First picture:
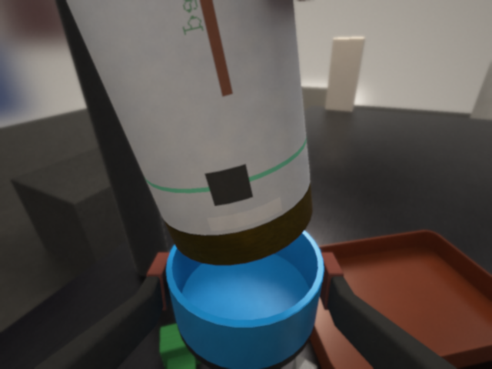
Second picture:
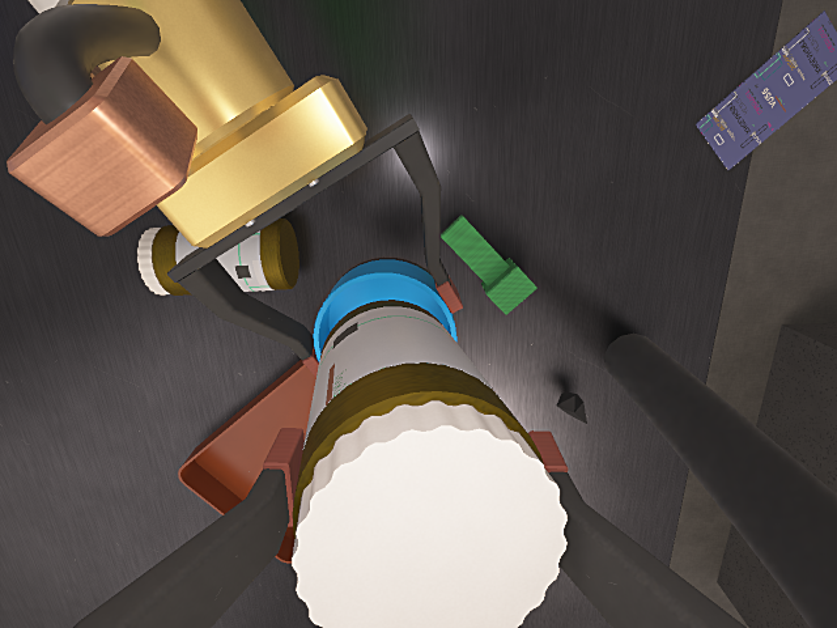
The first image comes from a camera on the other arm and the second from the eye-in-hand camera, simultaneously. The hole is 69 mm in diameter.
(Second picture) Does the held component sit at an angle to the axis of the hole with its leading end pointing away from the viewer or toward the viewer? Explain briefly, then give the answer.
Leading end at (388, 364)
50 mm back along its center line: (399, 410)
If it were straight, that would be at (380, 424)
The difference has a component of 15.1 px toward the viewer
At about 2.32 px/mm, that's 15.1 / 2.32 = 6.5 mm
Its tail end leans asin(6.5 / 50) = 7° that way, so its leading end points away from the viewer
Final answer: Away
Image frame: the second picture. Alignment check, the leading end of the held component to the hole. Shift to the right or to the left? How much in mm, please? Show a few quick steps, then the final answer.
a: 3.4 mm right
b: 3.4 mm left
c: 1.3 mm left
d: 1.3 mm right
Leading end at (388, 364), hole at (385, 342)
Gap along the axis ≈ 20.5 mm
Pushed straight in, it lands at (391, 347)
Its miss has a component of 6.5 px to the right
Scale that way ≈ 1.93 px/mm
Offset = 6.5 / 1.93 = 3.4 mm
Final answer: b
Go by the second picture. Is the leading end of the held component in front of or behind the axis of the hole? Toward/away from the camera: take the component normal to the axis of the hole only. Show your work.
The second picture: leading end at (388, 364), hole at (385, 342)
The first picture: leading end at (241, 214), hole at (244, 254)
Let g be the gap along the axis, d the offset away from the second picture's camera, and s the offset to the right in the second picture
s ≈ 3.4 mm
In the second picture it looks 10.2 mm out along the axis: 0.4 g + 0.92 d - 0.02 s = 10.2
In the first picture it looks 17.6 mm out along the axis: 0.73 g + 0.52 d + 0.45 s = 17.6
Solving: g = 20.4 mm, d = 2.3 mm
Final answer: Behind
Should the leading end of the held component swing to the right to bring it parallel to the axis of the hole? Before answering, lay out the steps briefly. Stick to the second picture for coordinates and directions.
Leading end at (388, 364)
50 mm back along its center line: (399, 410)
If it were straight, that would be at (380, 424)
The difference has a component of 17.4 px to the right
At about 2.69 px/mm, that's 17.4 / 2.69 = 6.5 mm
Its tail end leans asin(6.5 / 50) = 7° that way, so its leading end points to the left
Final answer: Yes
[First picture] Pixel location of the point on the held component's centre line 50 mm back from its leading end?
(213, 107)
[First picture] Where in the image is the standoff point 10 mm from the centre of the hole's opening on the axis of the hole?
(244, 238)
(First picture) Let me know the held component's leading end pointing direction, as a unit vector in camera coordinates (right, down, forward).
[0.20, 0.85, 0.49]
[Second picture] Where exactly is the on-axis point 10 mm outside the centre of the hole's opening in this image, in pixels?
(383, 350)
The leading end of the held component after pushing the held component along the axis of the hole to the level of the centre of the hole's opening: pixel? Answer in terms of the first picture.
(242, 248)
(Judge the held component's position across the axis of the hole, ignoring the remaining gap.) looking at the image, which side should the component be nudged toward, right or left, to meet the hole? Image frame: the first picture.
right
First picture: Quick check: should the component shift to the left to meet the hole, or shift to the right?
It should shift to the right.
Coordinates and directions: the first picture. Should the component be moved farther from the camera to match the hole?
No
